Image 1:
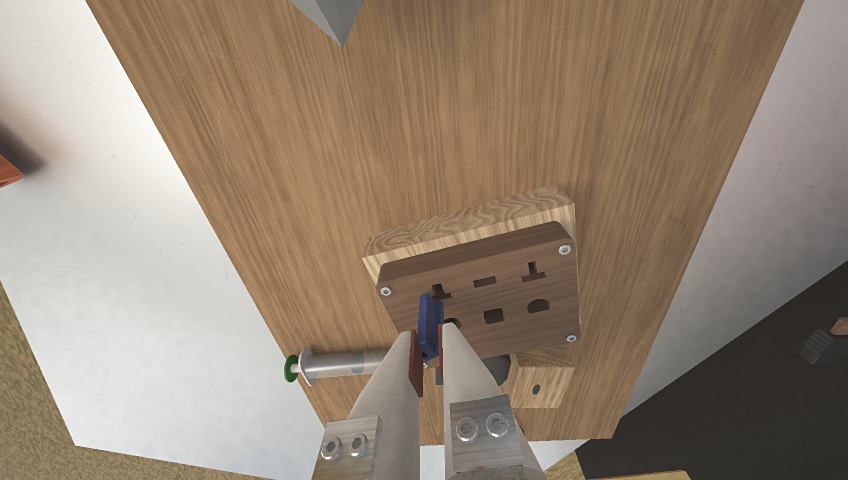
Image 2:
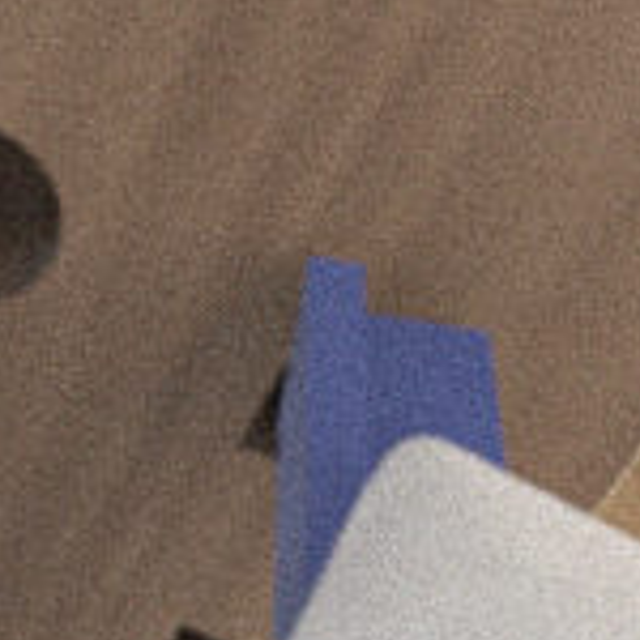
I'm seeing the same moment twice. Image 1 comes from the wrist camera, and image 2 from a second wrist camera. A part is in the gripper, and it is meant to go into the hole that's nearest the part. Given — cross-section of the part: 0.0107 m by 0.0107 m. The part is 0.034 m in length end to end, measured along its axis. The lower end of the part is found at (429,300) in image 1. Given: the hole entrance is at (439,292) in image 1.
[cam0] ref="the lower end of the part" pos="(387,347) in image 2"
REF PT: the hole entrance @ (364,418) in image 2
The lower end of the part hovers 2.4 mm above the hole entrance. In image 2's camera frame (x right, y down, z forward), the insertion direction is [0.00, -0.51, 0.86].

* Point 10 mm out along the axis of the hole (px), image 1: (439,305)
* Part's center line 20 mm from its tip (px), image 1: (428,327)
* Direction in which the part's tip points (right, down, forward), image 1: [0.03, -0.46, 0.89]
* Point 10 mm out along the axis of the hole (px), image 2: (356,509)
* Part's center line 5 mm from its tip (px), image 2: (390,394)
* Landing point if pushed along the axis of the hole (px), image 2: (389,328)
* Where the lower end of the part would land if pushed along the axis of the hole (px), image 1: (429,297)

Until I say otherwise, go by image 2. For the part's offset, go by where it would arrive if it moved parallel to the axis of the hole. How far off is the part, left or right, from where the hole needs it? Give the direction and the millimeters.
1.0 mm right

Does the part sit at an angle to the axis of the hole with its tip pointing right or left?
Left

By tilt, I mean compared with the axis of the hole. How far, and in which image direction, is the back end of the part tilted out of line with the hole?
3.7° to the right

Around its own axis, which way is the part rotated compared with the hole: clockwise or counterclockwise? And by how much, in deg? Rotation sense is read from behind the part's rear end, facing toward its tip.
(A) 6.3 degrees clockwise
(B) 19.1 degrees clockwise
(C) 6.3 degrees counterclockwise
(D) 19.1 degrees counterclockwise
D

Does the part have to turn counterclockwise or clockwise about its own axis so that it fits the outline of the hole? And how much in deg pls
19.1 degrees clockwise

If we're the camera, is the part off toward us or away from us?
toward us

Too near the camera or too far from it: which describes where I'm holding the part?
Too near the camera.

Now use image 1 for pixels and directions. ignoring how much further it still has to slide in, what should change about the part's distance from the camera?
make it closer

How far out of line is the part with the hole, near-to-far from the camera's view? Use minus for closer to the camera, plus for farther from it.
+3.2 mm

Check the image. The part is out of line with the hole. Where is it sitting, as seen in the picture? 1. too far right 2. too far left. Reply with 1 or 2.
2
